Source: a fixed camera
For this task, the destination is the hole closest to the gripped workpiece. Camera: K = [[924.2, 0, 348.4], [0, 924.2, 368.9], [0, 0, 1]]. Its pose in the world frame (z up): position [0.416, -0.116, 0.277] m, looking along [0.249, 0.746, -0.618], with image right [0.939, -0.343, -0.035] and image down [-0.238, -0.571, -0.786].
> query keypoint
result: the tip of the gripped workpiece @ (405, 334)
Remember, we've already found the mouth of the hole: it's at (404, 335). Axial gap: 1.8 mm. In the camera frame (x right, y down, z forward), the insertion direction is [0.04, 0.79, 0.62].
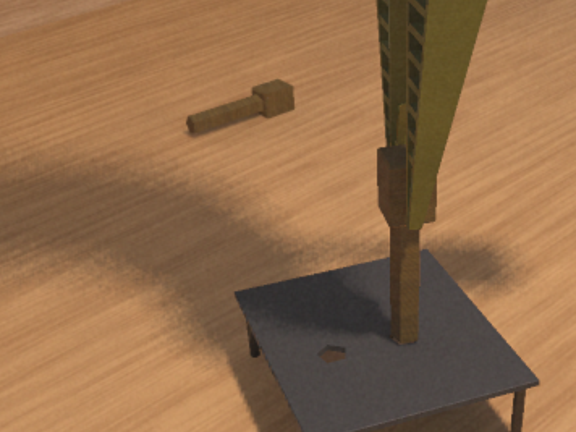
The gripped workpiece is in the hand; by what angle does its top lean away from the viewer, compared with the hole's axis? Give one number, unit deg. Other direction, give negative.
0

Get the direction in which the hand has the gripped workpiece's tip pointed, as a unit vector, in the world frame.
[0.00, 0.00, -1.00]

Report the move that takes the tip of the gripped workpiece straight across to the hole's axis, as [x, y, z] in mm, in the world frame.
[-0.1, 1.9, 0.0]

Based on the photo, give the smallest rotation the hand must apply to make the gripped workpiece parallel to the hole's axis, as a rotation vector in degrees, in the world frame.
[0, 0, 0]

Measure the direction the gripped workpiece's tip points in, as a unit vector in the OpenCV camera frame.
[0.04, 0.79, 0.62]

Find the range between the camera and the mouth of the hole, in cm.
40.8 cm

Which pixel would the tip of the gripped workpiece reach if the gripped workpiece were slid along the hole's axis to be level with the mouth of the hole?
(405, 338)
